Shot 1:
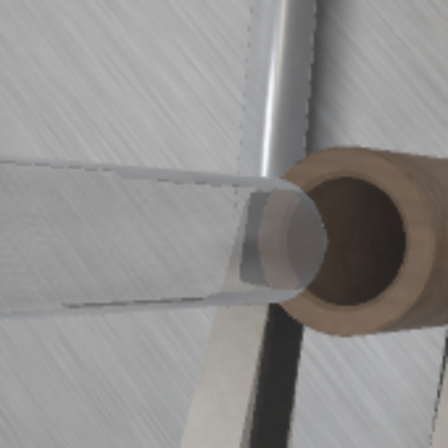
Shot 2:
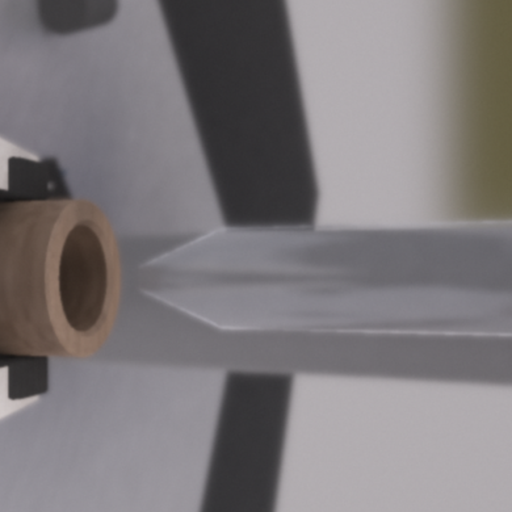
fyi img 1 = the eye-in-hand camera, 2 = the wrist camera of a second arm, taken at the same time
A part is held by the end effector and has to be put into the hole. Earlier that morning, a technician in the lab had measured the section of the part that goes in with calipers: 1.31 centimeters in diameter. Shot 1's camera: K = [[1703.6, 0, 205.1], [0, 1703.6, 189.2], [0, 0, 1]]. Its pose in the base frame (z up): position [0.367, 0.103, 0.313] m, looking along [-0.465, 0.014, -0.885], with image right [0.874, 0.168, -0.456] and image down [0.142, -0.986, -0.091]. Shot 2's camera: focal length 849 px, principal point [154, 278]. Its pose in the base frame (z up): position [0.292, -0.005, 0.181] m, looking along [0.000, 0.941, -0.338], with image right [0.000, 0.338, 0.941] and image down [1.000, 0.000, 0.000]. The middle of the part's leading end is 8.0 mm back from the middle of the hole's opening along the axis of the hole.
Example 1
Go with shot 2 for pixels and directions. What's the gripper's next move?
It's lined up and straight, so guide it straight in.
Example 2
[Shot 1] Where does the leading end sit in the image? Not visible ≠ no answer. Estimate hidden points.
[314, 241]
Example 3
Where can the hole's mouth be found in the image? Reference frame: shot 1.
[342, 241]
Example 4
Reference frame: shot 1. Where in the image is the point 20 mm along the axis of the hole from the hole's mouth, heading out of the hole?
[266, 240]
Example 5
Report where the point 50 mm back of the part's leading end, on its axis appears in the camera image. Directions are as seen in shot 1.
[70, 238]
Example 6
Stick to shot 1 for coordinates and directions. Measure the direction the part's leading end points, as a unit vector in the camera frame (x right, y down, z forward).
[0.47, 0.03, 0.88]
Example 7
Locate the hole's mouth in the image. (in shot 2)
[87, 278]
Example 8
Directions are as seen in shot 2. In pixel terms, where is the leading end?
[140, 278]
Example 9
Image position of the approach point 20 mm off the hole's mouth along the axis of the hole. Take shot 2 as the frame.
[225, 278]
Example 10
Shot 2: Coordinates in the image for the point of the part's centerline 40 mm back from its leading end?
[456, 278]
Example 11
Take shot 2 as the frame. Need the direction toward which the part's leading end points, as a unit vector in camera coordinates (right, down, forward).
[-0.92, 0.00, 0.39]
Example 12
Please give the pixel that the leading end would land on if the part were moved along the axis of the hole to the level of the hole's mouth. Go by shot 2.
[87, 278]
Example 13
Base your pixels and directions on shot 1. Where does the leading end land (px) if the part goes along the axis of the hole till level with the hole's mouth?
[342, 241]
